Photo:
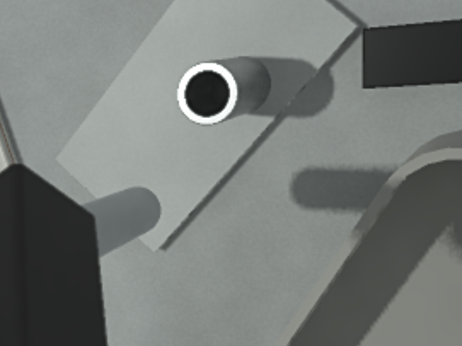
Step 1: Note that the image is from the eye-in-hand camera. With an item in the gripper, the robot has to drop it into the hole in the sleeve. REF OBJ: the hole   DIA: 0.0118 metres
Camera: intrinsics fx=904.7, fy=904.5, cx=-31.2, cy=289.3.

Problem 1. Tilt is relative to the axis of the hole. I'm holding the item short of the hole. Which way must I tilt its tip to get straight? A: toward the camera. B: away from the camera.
A
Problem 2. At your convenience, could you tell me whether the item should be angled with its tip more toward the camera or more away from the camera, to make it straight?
Toward
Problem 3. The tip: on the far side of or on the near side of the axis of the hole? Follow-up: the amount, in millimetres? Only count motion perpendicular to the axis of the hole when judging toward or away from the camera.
16.5 mm to the far side
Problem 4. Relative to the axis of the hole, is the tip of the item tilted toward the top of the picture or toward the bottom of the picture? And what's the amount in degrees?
1 degree down
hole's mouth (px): (206, 93)
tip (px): (137, 210)
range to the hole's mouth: 24.0 cm
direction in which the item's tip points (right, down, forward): [0.43, -0.20, 0.88]
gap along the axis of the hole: 26.2 mm
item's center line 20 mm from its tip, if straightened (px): (103, 226)
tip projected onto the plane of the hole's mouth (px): (174, 192)
